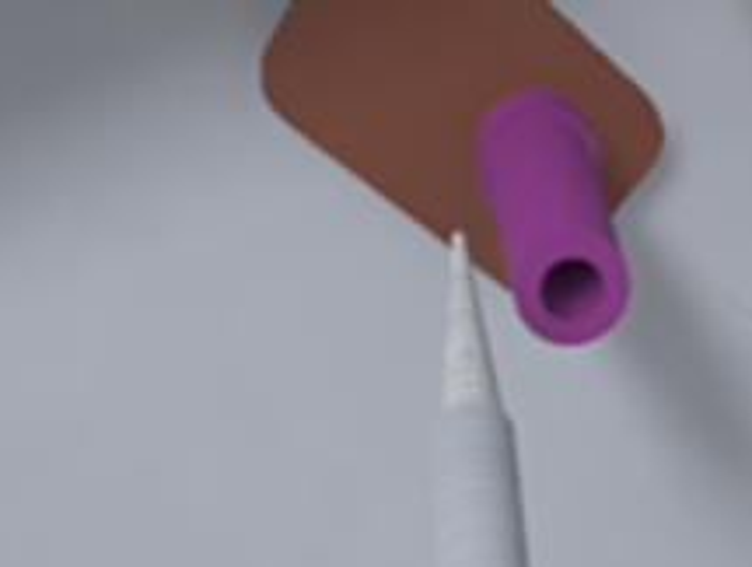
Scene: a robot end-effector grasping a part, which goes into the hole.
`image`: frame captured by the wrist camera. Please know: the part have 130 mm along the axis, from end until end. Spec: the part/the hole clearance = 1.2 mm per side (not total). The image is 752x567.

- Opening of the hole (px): [572, 290]
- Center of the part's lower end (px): [458, 238]
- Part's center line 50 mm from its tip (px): [473, 428]
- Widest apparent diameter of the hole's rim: 67 px
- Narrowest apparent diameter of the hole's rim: 63 px
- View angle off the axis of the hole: 26°
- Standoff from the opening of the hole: 14 mm
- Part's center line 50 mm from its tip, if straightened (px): [484, 402]
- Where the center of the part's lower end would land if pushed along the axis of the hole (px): [453, 202]
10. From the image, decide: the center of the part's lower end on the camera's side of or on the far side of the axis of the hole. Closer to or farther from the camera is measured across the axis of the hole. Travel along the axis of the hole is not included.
Camera's side
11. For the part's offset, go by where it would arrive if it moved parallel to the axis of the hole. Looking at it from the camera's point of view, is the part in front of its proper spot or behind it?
front
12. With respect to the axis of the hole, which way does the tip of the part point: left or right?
Right
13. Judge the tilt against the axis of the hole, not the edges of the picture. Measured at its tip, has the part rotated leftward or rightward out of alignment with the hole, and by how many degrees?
Rightward, 3°
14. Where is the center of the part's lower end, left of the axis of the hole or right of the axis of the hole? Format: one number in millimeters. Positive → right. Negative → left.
-17
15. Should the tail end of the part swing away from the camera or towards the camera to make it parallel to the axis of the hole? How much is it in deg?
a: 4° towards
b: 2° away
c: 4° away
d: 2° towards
a
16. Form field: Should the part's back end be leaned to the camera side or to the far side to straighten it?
The back end should be leaned 4° to the camera side.
